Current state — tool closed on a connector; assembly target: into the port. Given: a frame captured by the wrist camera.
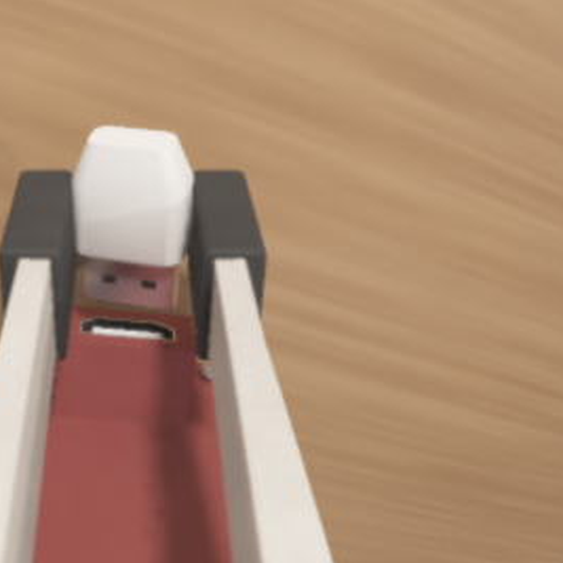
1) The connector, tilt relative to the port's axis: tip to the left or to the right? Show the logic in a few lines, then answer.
Tip at (132, 297)
20 mm back along its center line: (132, 181)
If it were straight, that would be at (147, 175)
The difference has a component of 13.7 px to the left
At about 6.91 px/mm, that's 13.7 / 6.91 = 2.0 mm
Its back end leans asin(2.0 / 20) = 6° that way, so its tip points to the right
So: Right
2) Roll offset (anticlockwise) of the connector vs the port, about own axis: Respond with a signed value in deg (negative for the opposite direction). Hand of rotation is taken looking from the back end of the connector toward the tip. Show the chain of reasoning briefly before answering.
Across its tip, its midline runs from (89, 291) to (176, 303)
Matched to the port, that would run from (87, 297) to (177, 297)
So it's rolled about 15° clockwise
So: -15
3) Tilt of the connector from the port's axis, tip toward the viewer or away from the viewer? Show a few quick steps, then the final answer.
Tip at (132, 297)
20 mm back along its center line: (132, 181)
If it were straight, that would be at (147, 175)
The difference has a component of 6.1 px toward the viewer
At about 2.12 px/mm, that's 6.1 / 2.12 = 2.9 mm
Its back end leans asin(2.9 / 20) = 8° that way, so its tip points away from the viewer
So: Away
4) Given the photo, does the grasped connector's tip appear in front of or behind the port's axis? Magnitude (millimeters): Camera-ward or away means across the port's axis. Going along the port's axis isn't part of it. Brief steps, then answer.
Tip at (132, 297), port at (127, 328)
Gap along the axis ≈ 6.4 mm
Pushed straight in, it lands at (128, 333)
Its miss has a component of 4.8 px toward the viewer
Scale that way ≈ 3.0 px/mm
Offset = 4.8 / 3.0 = 1.6 mm
So: 1.6 mm in front
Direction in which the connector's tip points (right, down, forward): [0.00, 0.87, 0.49]
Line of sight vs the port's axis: 61°
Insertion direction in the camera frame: [-0.11, 0.92, 0.37]
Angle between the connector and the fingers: 90°
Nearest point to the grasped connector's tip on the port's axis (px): (131, 292)
